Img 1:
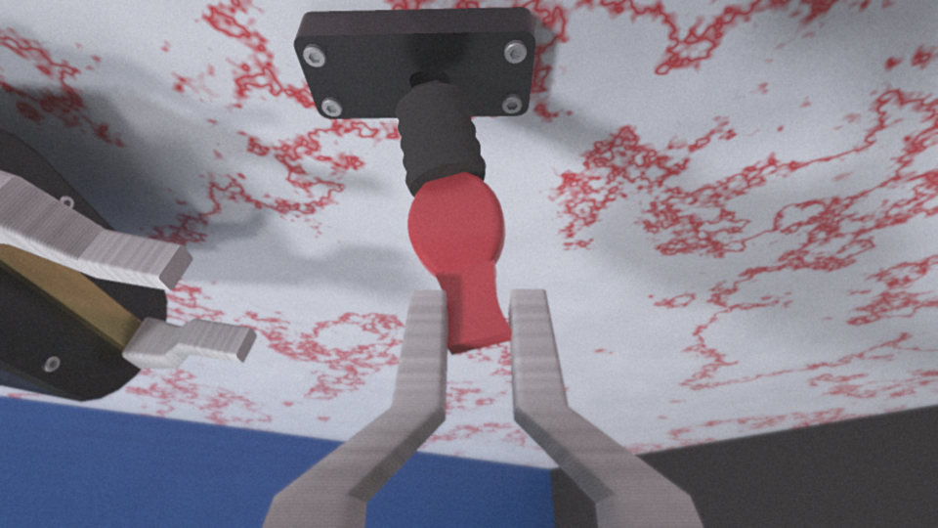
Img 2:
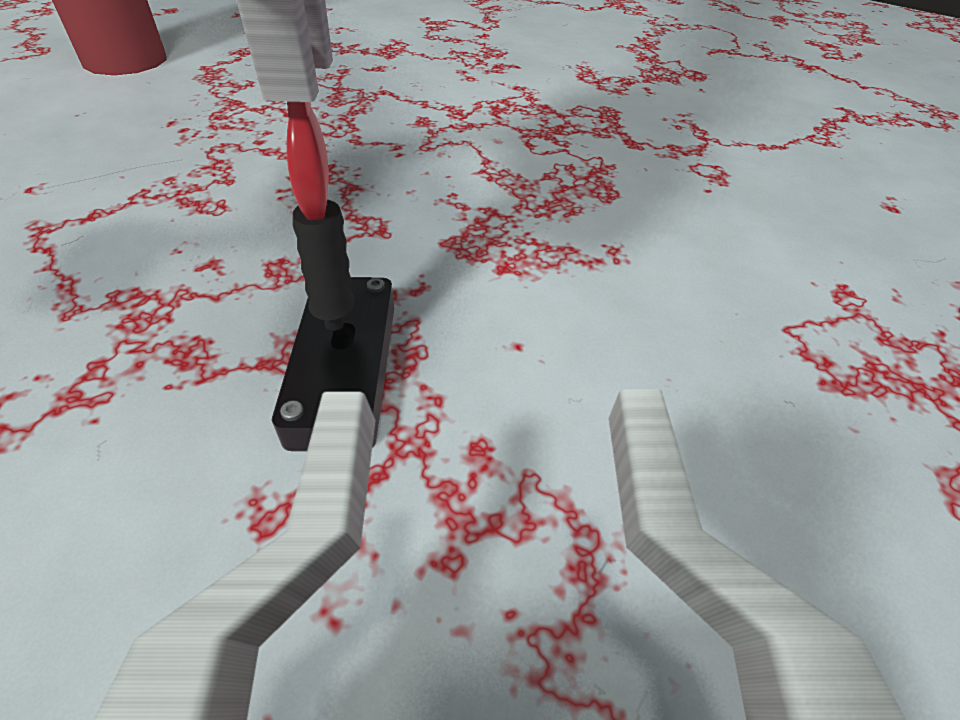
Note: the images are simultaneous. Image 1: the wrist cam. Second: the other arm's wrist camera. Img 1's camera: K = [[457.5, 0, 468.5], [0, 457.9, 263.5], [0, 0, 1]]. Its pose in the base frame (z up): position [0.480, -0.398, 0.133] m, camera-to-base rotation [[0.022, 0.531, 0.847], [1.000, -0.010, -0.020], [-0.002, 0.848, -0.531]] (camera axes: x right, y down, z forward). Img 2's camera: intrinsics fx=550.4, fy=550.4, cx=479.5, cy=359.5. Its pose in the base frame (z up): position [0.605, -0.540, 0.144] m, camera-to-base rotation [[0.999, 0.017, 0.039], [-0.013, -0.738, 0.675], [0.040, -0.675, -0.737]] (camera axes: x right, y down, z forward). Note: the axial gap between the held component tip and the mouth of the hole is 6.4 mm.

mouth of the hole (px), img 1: (429, 82)
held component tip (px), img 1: (428, 90)
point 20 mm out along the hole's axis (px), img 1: (426, 128)
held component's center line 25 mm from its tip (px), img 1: (440, 150)
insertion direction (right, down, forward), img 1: [0.00, -0.85, 0.53]
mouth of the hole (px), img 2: (343, 335)
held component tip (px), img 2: (334, 321)
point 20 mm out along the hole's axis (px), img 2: (333, 289)
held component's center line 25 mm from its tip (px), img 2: (323, 249)
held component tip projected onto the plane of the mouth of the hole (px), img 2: (337, 335)
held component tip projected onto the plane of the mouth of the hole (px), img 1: (429, 76)
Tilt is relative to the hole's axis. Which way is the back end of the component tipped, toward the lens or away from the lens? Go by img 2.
Away from the lens
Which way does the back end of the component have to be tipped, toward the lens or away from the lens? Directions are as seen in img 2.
Toward the lens
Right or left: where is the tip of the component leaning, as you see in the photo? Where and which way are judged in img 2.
left
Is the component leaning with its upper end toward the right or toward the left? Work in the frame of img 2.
Its upper end is leaning toward the right.
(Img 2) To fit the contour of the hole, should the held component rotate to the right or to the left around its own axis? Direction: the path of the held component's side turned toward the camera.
left
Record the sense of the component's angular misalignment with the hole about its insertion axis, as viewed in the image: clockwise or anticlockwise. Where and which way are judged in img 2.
anticlockwise
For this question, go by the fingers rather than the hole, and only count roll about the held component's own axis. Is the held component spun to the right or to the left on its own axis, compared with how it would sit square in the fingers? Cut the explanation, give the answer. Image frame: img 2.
right
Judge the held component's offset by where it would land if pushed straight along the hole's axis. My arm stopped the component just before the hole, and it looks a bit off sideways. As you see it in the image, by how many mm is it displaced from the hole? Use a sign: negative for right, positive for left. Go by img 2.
+2 mm
